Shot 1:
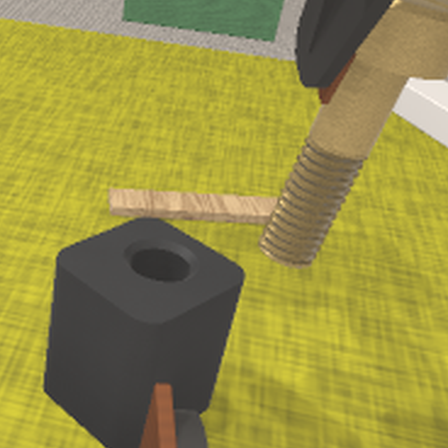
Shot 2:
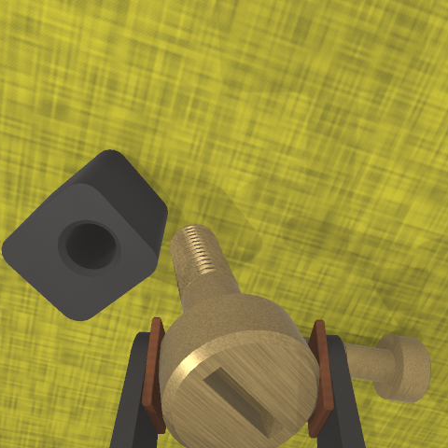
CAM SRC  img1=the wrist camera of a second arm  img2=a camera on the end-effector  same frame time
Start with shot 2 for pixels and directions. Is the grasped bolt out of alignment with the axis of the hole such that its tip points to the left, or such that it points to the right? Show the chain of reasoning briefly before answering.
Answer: Tip at (193, 245)
50 mm back along its center line: (222, 334)
If it were straight, that would be at (188, 337)
The difference has a component of 31.3 px to the right
At about 4.35 px/mm, that's 31.3 / 4.35 = 7.2 mm
Its back end leans asin(7.2 / 50) = 8° that way, so its tip points to the left
So: Left
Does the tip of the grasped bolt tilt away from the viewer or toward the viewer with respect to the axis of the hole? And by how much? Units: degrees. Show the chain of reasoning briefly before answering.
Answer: Tip at (193, 245)
50 mm back along its center line: (222, 334)
If it were straight, that would be at (188, 337)
The difference has a component of 10.5 px toward the viewer
At about 3.75 px/mm, that's 10.5 / 3.75 = 2.8 mm
Its back end leans asin(2.8 / 50) = 3° that way, so its tip points away from the viewer
So: Away, 3°
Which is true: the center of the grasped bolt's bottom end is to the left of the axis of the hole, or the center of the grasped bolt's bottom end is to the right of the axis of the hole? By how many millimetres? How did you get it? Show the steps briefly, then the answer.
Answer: Tip at (193, 245), hole at (89, 249)
Gap along the axis ≈ 2.4 mm
Pushed straight in, it lands at (193, 242)
Its miss has a component of 97.5 px to the right
Scale that way ≈ 3.07 px/mm
Offset = 97.5 / 3.07 = 31.8 mm
So: Right, 31.8 mm
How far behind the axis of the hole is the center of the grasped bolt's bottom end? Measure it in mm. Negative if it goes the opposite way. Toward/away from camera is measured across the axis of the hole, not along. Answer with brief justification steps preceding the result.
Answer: Shot 2: tip at (193, 245), hole at (89, 249)
Shot 1: tip at (284, 252), hole at (161, 259)
Let g be the gap along the axis, d the offset away from shot 2's camera, and s the offset to the right in shot 2
s ≈ 31.8 mm
In shot 2 it looks -16.4 mm out along the axis: 0.47 g + 0.86 d - 0.19 s = -16.4
In shot 1 it looks 8.2 mm out along the axis: 0.84 g - 0.54 d - 0.04 s = 8.2
Solving: g = 2.6 mm, d = -13.5 mm
So: -13.5
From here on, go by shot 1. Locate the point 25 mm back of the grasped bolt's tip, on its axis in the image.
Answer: (323, 174)
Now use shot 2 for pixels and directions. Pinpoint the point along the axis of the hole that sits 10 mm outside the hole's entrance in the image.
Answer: (82, 262)
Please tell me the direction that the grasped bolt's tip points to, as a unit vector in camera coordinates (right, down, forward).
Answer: [-0.18, -0.42, 0.89]
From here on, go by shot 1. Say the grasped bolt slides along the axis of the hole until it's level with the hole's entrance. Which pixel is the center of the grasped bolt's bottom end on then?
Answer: (282, 260)
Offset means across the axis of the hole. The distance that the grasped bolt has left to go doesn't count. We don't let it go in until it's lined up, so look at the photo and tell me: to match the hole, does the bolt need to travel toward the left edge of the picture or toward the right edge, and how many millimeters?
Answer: Toward the left edge, 31.5 mm
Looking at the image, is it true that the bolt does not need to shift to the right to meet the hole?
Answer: Yes
